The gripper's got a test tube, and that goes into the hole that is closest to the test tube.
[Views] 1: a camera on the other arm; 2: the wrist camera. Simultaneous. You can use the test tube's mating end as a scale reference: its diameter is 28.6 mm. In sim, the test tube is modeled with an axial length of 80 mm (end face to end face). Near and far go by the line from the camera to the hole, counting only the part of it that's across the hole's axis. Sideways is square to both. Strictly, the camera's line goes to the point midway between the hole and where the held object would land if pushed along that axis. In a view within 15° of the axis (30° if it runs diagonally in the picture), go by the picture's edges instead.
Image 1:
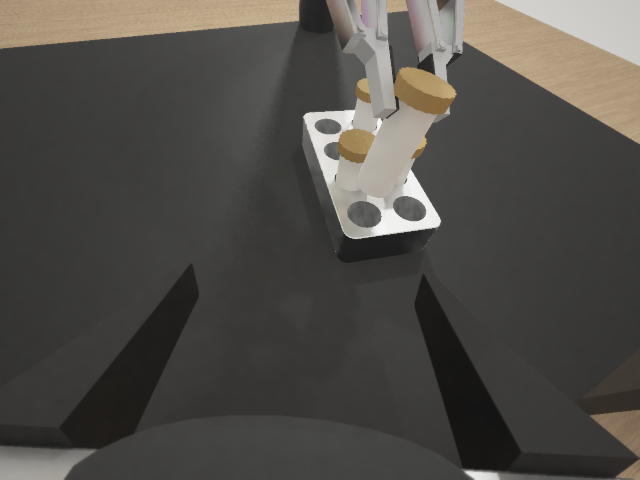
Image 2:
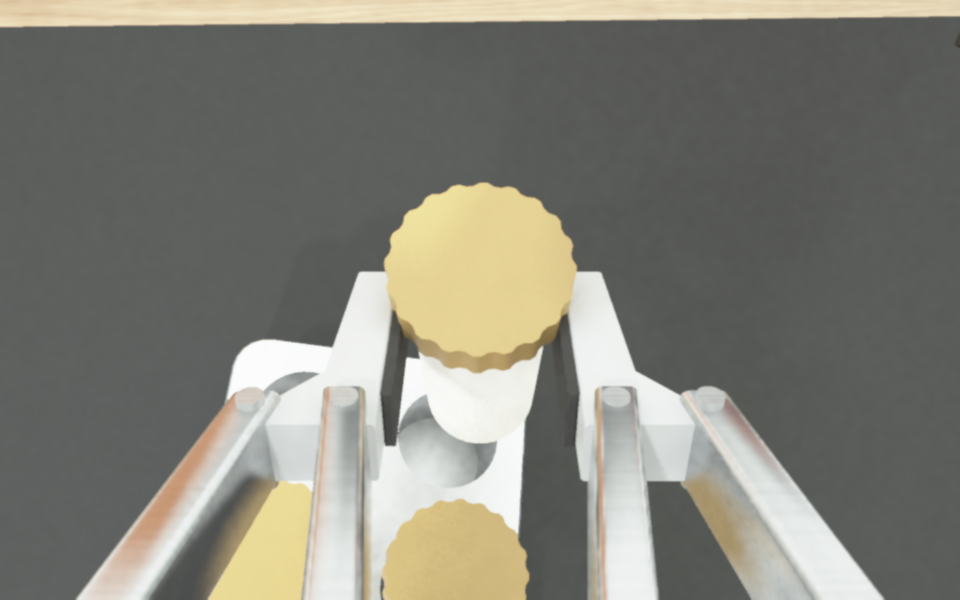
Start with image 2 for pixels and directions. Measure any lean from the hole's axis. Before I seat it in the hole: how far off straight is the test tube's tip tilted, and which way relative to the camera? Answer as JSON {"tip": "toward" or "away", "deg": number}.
{"tip": "away", "deg": 5}
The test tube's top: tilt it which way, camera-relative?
Away from the camera.
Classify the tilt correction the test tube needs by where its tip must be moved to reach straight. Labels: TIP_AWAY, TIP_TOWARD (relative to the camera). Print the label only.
TIP_TOWARD
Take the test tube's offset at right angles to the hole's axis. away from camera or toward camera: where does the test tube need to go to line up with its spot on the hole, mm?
toward camera, 4 mm
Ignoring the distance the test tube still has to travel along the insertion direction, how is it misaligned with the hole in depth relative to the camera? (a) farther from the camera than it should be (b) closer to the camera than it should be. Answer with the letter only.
a
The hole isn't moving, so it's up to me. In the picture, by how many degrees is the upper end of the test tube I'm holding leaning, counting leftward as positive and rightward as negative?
9°
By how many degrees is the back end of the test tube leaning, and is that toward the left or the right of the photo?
9°, toward the left.
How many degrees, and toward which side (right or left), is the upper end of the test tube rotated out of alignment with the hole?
9° to the left
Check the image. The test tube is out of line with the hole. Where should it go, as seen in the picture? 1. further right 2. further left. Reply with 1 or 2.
2
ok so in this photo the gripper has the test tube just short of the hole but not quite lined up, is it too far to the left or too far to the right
too far to the right
